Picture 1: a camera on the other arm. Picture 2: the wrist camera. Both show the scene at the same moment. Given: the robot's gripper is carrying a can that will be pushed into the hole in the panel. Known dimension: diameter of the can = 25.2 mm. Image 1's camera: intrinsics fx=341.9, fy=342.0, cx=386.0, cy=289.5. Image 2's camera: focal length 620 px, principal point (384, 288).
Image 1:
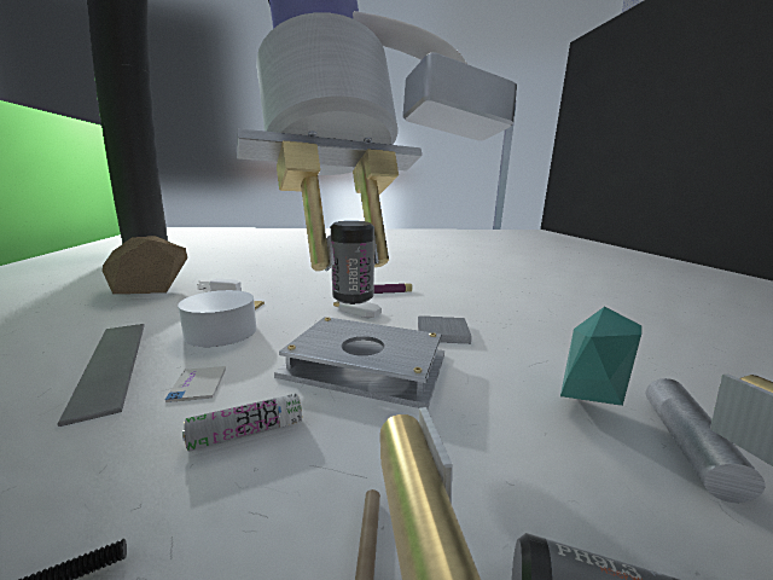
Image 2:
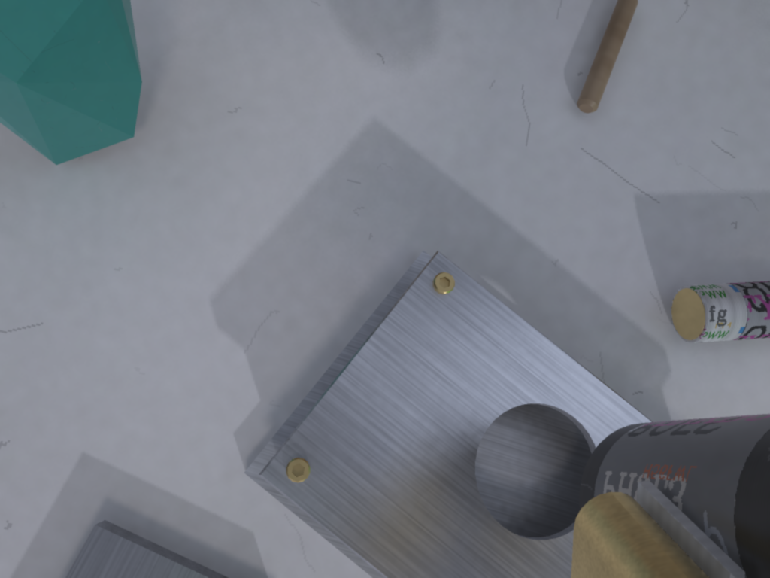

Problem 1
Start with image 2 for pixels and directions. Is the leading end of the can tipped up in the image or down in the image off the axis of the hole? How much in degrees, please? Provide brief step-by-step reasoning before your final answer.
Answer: Leading end at (647, 503)
20 mm back along its center line: (735, 517)
If it were straight, that would be at (732, 522)
The difference has a component of 5.7 px up in the image
At about 8.09 px/mm, that's 5.7 / 8.09 = 0.7 mm
Its rear end leans asin(0.7 / 20) = 2° that way, so its leading end points down in the image
So: 2 degrees down

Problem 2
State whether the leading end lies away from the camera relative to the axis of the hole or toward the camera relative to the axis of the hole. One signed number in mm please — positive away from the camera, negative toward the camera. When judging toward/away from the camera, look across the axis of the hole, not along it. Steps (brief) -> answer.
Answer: Image 2: leading end at (647, 503), hole at (538, 470)
Image 1: leading end at (353, 297), hole at (363, 345)
Let g be the gap along the axis, d the offset away from image 2's camera, and s the offset downward in image 2
s ≈ 2.1 mm
In image 2 it looks 17.2 mm out along the axis: 0.37 g + 0.93 d - 0.02 s = 17.2
In image 1 it looks 28.9 mm out along the axis: 0.89 g - 0.05 d + 0.44 s = 28.9
Solving: g = 31.8 mm, d = 5.9 mm
So: 5.9
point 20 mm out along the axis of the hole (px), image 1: (363, 316)
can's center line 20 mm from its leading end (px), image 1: (352, 266)
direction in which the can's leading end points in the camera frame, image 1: [-0.02, 0.94, 0.33]
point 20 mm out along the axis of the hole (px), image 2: (581, 477)
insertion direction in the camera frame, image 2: [-0.14, 0.21, 0.97]
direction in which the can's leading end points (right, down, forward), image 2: [-0.16, 0.25, 0.96]
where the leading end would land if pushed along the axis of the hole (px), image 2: (564, 485)
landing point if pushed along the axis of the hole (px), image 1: (353, 344)
